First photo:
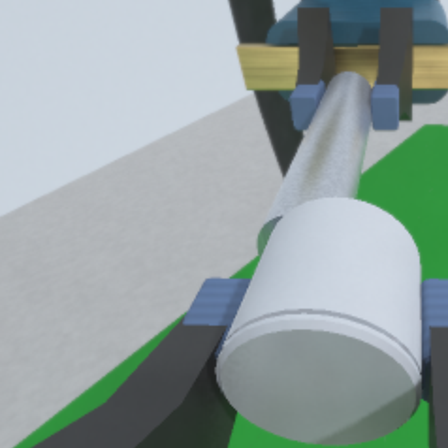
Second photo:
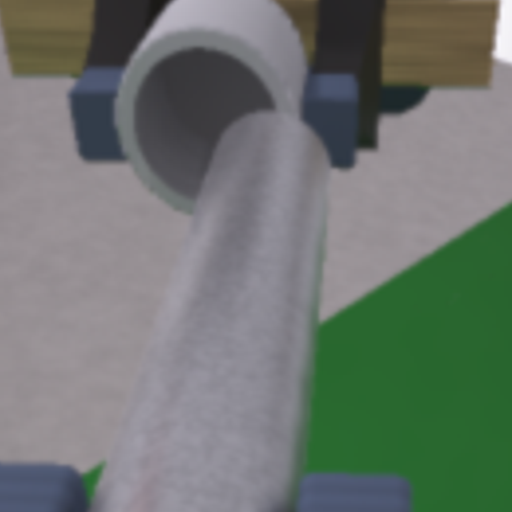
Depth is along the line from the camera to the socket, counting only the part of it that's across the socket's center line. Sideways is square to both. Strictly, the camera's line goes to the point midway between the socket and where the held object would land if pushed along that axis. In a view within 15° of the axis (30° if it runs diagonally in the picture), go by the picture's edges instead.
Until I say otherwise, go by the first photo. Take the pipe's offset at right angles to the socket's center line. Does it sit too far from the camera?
Yes.
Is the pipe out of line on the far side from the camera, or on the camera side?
On the far side from the camera, 6 mm.
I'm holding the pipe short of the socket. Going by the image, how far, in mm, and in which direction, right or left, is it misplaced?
8 mm, left
